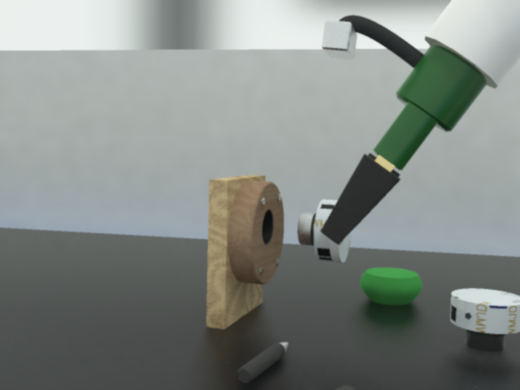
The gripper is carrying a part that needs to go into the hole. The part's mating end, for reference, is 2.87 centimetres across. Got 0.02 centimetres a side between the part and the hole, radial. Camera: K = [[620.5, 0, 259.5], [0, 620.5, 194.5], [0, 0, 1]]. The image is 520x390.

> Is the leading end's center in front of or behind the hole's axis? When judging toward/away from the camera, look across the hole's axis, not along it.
Behind
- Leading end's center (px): (301, 228)
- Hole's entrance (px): (267, 227)
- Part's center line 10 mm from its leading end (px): (312, 229)
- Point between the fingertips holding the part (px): (333, 232)
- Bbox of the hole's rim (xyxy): [262, 210, 273, 243]
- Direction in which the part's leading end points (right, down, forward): [-0.94, -0.05, 0.33]

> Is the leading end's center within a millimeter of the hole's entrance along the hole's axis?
No
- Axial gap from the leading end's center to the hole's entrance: 23.7 mm
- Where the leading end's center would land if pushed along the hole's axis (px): (276, 226)
